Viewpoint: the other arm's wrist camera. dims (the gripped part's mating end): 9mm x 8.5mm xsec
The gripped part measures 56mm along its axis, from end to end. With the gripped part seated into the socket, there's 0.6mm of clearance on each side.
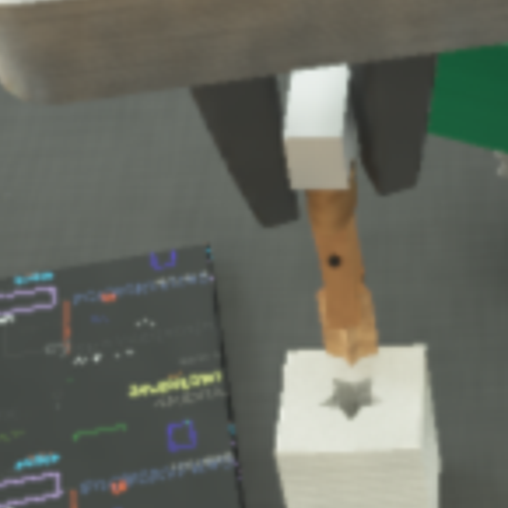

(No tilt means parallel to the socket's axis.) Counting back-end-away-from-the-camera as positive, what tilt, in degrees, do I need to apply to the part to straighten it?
3 degrees

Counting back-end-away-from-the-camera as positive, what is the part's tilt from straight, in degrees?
-3 degrees

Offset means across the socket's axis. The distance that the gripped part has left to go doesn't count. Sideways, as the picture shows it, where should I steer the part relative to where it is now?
Further left

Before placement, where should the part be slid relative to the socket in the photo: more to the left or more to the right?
It should be slid more to the left.

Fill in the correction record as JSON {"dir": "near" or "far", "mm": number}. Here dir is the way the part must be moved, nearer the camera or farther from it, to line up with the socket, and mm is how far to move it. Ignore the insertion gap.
{"dir": "near", "mm": 11.2}
